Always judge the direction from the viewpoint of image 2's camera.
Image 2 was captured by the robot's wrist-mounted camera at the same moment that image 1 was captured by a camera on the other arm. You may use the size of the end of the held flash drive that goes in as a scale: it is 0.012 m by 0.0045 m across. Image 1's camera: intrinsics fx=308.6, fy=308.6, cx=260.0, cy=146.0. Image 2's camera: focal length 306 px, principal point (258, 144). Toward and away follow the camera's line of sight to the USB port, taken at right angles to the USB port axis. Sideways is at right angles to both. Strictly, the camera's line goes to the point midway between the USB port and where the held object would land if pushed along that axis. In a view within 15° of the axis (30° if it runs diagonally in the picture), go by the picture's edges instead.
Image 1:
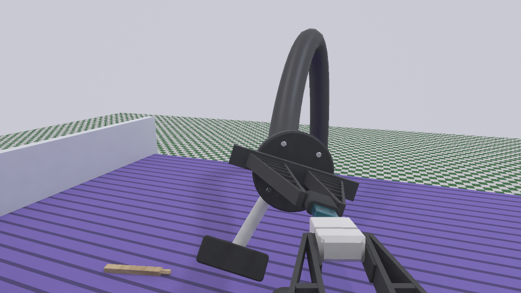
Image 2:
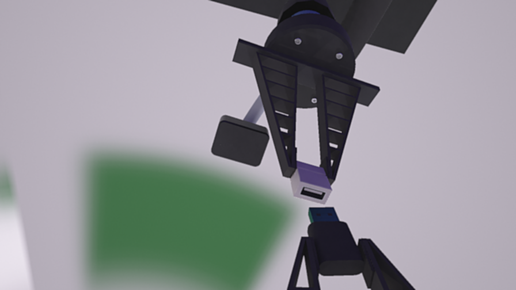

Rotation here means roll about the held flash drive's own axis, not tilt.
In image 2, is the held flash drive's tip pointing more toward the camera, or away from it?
away
